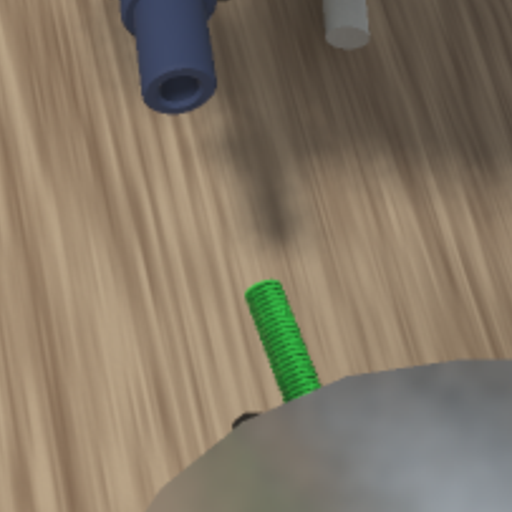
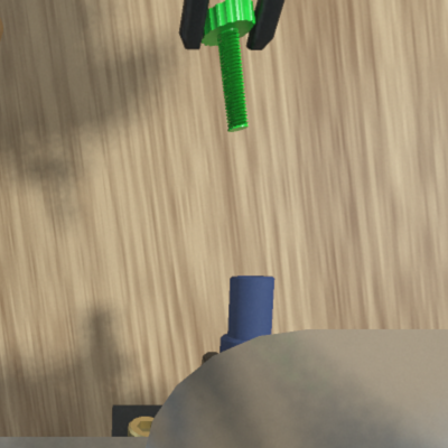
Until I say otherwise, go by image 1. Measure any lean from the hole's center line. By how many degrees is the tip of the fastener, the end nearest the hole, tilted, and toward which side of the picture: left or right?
10.2° to the left
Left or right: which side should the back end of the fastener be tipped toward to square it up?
Left
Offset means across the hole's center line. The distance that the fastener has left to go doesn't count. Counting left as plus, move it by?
5.8 mm
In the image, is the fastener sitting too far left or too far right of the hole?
Right
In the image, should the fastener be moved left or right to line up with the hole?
Left
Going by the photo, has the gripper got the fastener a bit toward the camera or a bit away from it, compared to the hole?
A bit toward the camera, 0.8 mm.
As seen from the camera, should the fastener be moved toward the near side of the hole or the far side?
far
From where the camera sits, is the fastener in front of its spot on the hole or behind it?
in front
